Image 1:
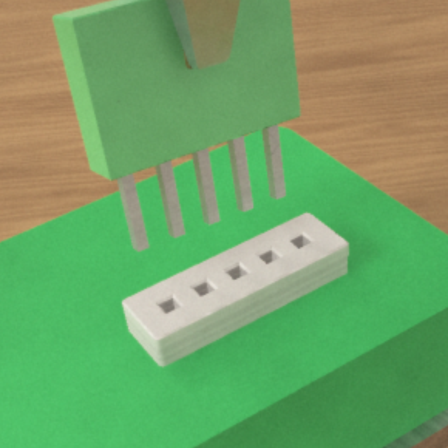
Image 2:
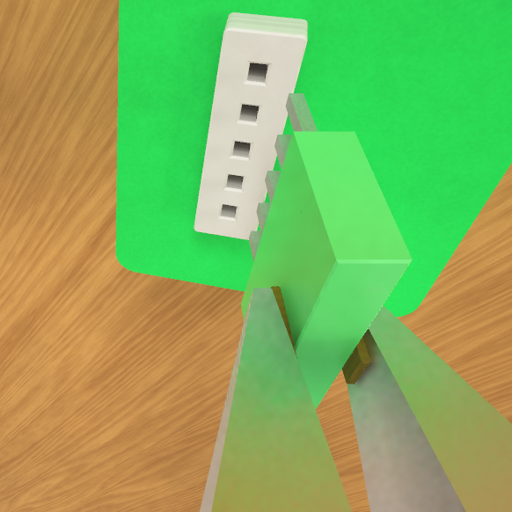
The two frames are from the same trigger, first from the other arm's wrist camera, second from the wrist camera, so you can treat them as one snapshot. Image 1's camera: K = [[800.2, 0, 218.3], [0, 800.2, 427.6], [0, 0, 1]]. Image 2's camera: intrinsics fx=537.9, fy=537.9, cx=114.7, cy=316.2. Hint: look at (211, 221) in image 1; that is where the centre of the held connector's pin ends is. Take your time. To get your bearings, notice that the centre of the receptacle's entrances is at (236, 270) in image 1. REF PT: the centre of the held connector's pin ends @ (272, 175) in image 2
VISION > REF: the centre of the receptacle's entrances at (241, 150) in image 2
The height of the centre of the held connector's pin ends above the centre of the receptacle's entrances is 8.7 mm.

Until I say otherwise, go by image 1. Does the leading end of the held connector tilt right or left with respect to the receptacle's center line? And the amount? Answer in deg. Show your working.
Leading end at (211, 221)
30 mm back along its center line: (184, 61)
If it were straight, that would be at (194, 74)
The difference has a component of 8.7 px left
At about 5.73 px/mm, that's 8.7 / 5.73 = 1.5 mm
Its back end leans asin(1.5 / 30) = 3° that way, so its leading end points right
Answer: Right, 3°

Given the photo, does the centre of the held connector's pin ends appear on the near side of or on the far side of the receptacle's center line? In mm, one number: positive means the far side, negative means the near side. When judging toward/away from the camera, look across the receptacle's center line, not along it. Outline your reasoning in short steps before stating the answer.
Image 1: leading end at (211, 221), receptacle at (236, 270)
Image 2: leading end at (272, 175), receptacle at (241, 150)
Let g be the gap along the axis, d the offset away from image 1's camera, and s the offset to the right in image 1
s ≈ -3.9 mm
In image 1 it looks 10.2 mm out along the axis: 0.78 g + 0.63 d + 0.01 s = 10.2
In image 2 it looks 6.7 mm across the axis (right is positive): 0.86 d - 0.51 s = 6.7
Solving: g = 8.7 mm, d = 5.5 mm
Answer: +5.5

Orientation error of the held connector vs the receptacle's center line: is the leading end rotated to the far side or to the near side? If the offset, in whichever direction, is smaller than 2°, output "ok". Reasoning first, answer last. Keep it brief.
If it were straight, the held connector would be seen about 55° from end-on
It's seen about 69° from end-on
Its back end leans 69 - 55 = 14° to the far side, so its leading end points to the near side
Answer: Near side
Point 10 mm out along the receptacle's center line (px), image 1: (232, 230)
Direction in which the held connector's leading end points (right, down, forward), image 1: [0.16, 0.80, 0.58]
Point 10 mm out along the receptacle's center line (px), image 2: (236, 177)
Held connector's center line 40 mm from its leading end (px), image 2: (319, 347)
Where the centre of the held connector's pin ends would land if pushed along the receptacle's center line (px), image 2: (274, 151)
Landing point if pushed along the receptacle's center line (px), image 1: (216, 256)
